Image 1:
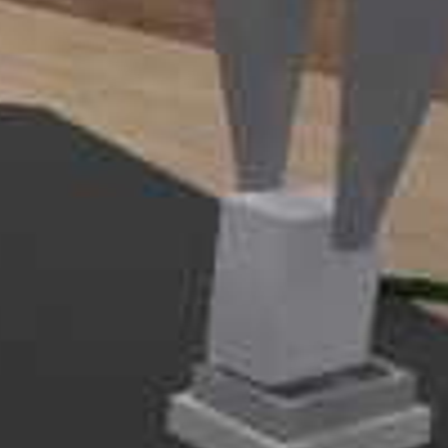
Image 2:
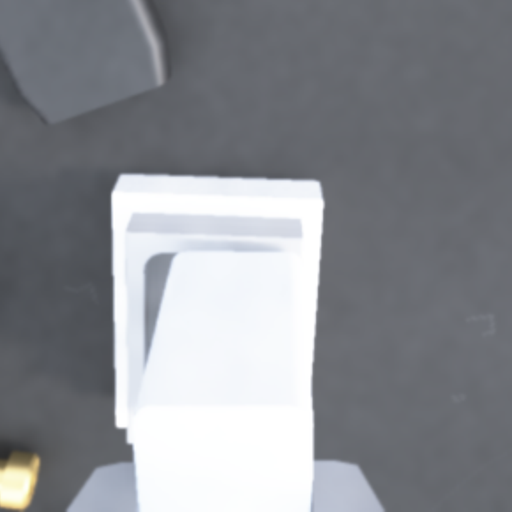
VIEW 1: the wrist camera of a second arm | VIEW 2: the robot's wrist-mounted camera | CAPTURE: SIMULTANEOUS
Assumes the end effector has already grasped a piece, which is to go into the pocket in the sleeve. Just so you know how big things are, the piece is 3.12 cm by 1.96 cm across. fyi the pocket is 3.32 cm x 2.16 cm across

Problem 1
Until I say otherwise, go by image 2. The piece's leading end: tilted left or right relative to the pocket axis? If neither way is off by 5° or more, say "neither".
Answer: neither
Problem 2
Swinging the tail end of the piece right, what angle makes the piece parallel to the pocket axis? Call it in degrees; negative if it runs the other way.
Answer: +1
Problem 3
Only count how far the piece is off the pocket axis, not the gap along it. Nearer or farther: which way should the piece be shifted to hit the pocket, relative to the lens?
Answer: Farther
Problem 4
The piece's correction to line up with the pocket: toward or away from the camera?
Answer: Away
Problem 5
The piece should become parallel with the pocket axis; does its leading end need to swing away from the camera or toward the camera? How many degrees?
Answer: 0°
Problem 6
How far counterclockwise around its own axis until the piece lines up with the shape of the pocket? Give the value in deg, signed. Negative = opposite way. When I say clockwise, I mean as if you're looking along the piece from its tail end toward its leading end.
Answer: -3
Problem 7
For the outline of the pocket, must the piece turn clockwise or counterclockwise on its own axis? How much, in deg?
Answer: 3° clockwise
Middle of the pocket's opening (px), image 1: [308, 369]
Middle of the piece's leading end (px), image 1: [287, 359]
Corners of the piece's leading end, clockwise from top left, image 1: [200, 357], [304, 334], [369, 361], [267, 388]
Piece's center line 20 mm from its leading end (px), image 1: [298, 268]
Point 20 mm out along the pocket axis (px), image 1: [319, 278]
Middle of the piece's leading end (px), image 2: [238, 340]
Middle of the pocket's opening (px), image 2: [211, 347]
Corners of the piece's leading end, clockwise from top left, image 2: [171, 251], [301, 251], [300, 422], [179, 422]
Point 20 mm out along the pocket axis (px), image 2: [202, 438]
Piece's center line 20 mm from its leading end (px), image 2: [231, 432]
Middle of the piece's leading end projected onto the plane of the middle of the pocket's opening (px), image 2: [238, 335]
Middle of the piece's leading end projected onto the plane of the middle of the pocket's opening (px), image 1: [286, 365]
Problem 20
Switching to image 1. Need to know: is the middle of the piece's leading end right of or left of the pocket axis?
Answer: Left
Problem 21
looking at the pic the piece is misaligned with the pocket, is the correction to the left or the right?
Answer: to the right
